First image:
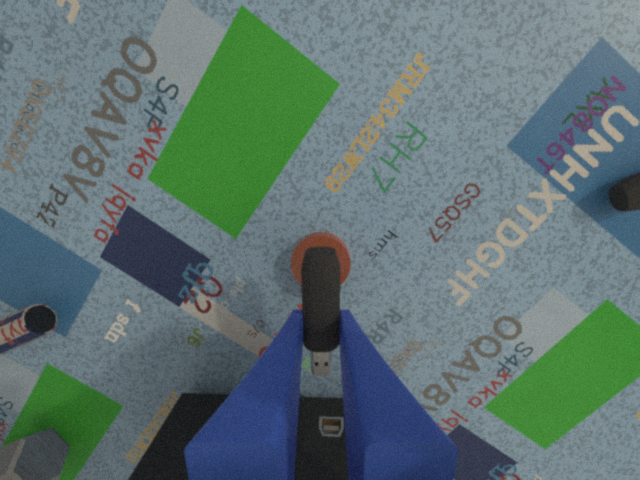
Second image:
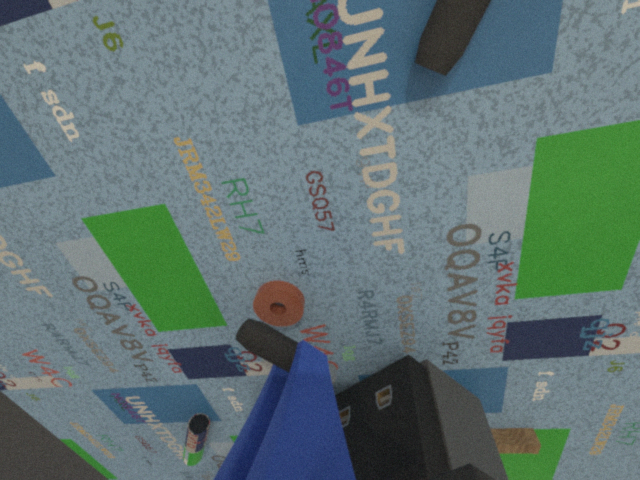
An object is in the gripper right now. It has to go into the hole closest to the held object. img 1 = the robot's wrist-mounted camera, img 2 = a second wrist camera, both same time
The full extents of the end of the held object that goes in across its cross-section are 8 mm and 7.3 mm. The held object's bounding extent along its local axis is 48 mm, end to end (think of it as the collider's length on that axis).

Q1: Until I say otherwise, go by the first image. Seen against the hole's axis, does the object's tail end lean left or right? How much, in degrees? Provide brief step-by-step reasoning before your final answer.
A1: Tip at (321, 369)
30 mm back along its center line: (321, 300)
If it were straight, that would be at (321, 297)
The difference has a component of 0.3 px left
At about 2.87 px/mm, that's 0.3 / 2.87 = 0.1 mm
Its tail end leans asin(0.1 / 30) = 0° that way
Answer: 0°
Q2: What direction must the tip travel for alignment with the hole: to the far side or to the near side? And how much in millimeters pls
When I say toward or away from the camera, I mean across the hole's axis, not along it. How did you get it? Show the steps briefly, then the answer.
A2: The first image: tip at (321, 369), hole at (331, 426)
The second image: tip at (330, 378), hole at (383, 397)
Let g be the gap along the axis, d the offset away from the first image's camera, and s the offset to the right in the first image
s ≈ -4.0 mm
In the first image it looks 18.6 mm out along the axis: 0.68 g + 0.73 d + 0.01 s = 18.6
In the second image it looks 5.7 mm across the axis (down is positive): -0.7 d - 0.71 s = 5.7
Solving: g = 31.8 mm, d = -4.1 mm
Answer: far side, 4.1 mm
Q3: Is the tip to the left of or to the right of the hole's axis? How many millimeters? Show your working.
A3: Tip at (321, 369), hole at (331, 426)
Gap along the axis ≈ 31.7 mm
Pushed straight in, it lands at (321, 434)
Its miss has a component of 9.7 px left
Scale that way ≈ 2.41 px/mm
Offset = 9.7 / 2.41 = 4.0 mm
Answer: left, 4.0 mm
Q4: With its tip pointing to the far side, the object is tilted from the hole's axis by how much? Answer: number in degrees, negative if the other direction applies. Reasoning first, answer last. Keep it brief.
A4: Tip at (321, 369)
30 mm back along its center line: (321, 300)
If it were straight, that would be at (321, 297)
The difference has a component of 2.4 px to the near side
At about 1.32 px/mm, that's 2.4 / 1.32 = 1.8 mm
Its tail end leans asin(1.8 / 30) = 3° that way, so its tip points to the far side
Answer: 3
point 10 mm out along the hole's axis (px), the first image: (331, 407)
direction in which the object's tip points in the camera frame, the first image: [0.01, 0.94, 0.35]
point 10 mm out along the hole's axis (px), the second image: (369, 388)
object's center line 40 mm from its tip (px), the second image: (259, 338)
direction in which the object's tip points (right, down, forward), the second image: [0.75, 0.56, 0.35]
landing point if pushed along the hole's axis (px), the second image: (378, 408)
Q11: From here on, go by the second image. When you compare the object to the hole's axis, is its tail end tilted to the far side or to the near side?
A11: near side
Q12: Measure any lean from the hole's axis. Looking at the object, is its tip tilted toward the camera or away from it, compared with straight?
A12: away
